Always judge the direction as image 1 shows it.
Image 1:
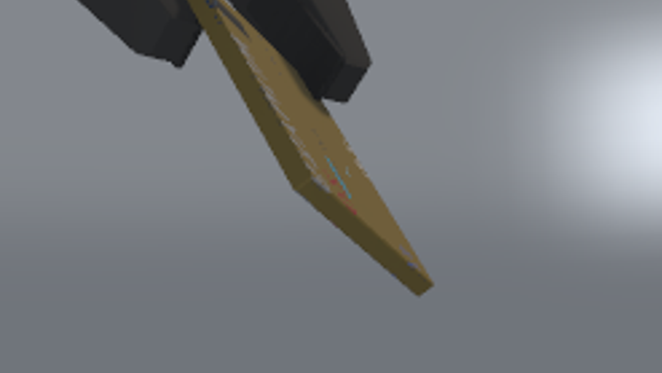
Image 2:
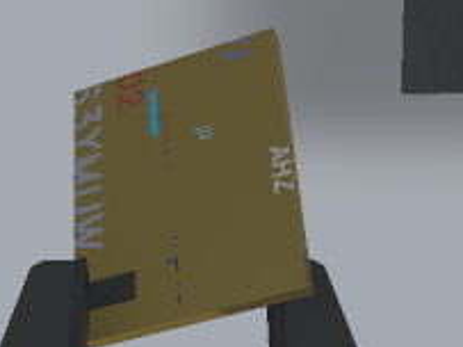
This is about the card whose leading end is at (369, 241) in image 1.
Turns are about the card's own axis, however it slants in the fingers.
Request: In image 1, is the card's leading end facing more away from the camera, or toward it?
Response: toward

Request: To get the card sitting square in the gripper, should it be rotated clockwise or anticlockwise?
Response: anticlockwise
